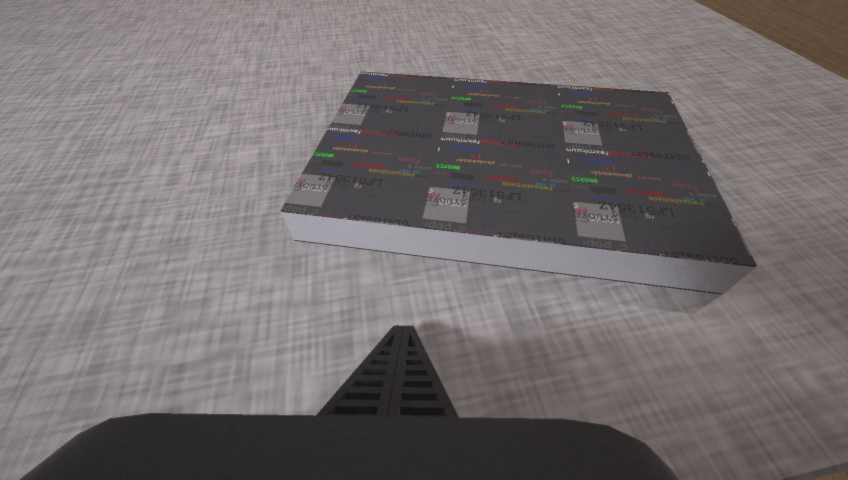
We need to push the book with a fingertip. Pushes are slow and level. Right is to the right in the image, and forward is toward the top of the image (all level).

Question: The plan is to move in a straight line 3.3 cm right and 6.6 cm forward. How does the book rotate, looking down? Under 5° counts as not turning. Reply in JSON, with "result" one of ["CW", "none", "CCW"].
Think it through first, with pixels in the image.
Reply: The push goes from (403, 332) to (476, 203).
In the image, it goes mostly up.
The center of mass is at (501, 158).
The push's line passes through the center of mass.
Pushing up, through the center of mass, slides it with almost no turn.
Answer: {"result": "none"}

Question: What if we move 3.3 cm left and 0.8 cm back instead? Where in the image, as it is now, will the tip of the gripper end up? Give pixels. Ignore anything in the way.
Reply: (308, 355)

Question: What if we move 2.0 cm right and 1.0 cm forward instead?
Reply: (457, 308)
